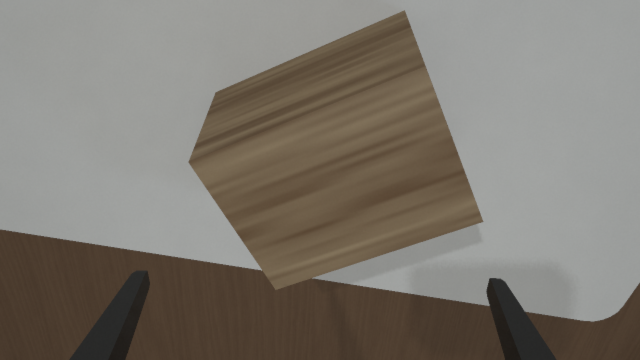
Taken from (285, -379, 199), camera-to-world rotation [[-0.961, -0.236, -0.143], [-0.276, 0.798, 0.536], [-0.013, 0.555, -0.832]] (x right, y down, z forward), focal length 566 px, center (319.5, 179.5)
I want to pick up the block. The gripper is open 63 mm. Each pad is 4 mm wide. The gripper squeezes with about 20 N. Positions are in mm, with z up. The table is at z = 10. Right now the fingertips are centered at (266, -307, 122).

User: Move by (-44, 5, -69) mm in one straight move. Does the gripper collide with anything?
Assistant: Yes

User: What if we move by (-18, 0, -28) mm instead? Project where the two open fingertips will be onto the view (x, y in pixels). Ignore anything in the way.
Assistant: (260, 209) and (532, 215)
